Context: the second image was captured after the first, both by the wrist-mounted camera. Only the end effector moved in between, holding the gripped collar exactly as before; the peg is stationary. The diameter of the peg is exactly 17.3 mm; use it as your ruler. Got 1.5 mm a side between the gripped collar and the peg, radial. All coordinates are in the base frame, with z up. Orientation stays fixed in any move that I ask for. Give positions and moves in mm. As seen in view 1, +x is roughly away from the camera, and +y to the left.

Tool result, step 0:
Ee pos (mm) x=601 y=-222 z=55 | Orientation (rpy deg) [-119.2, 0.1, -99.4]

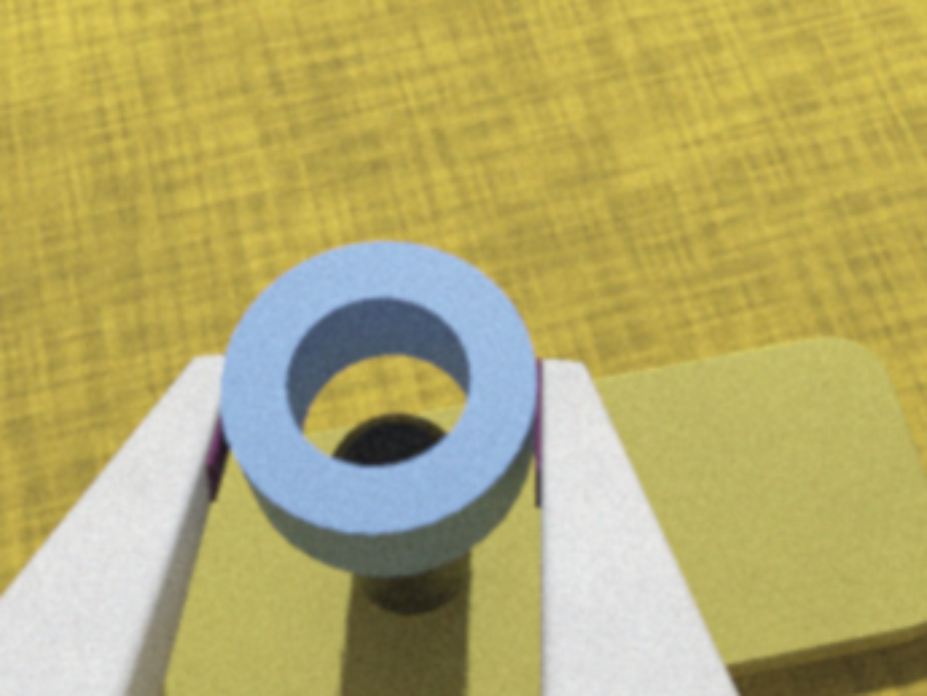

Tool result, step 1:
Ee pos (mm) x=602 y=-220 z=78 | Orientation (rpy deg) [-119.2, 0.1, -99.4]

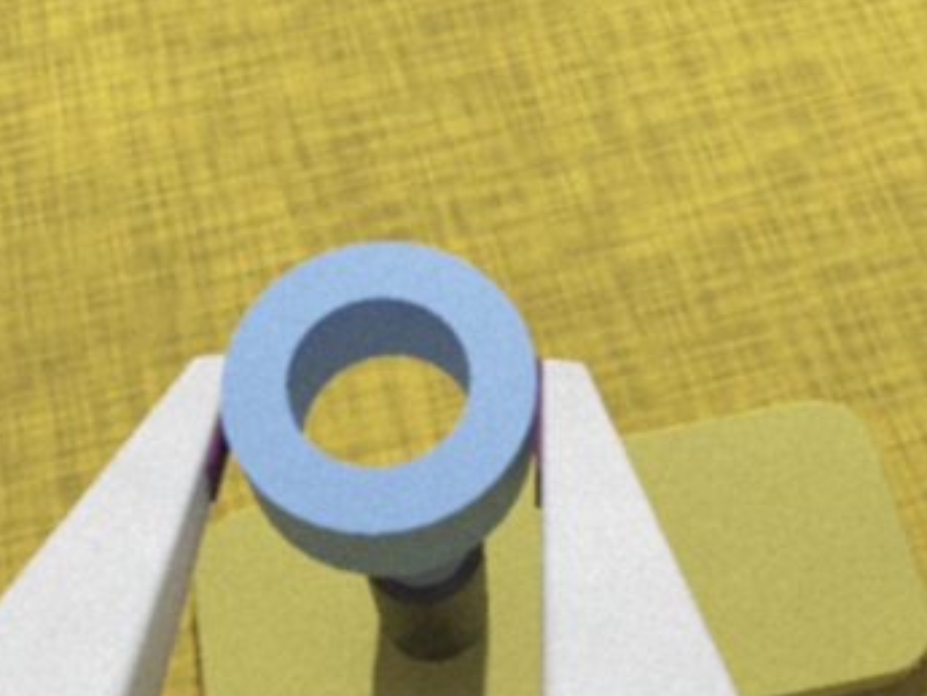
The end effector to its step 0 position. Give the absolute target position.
x=601 y=-222 z=55
